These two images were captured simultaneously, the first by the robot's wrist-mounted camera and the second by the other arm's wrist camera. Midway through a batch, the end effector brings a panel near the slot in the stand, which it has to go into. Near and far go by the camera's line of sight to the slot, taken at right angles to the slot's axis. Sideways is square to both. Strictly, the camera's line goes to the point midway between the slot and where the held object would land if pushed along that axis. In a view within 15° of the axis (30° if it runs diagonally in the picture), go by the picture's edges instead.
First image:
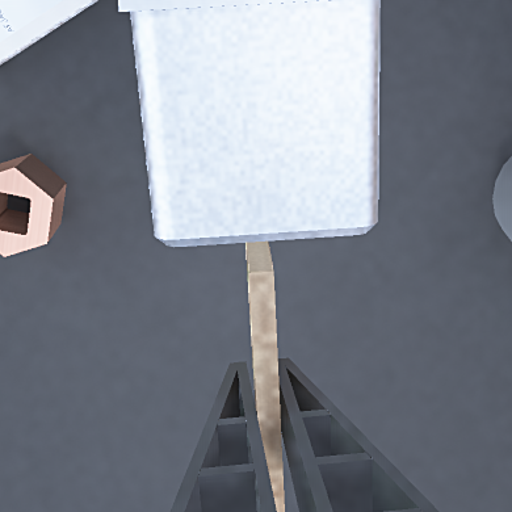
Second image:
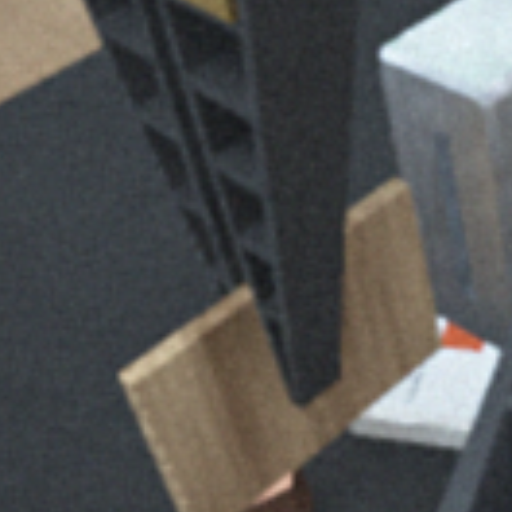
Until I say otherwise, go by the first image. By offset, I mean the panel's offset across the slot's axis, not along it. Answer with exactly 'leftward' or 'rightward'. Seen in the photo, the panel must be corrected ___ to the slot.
rightward
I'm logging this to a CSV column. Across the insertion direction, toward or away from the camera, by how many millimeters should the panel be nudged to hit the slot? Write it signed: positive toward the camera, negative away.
6.4
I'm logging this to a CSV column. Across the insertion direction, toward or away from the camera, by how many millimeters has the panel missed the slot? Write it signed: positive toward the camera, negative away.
-6.4
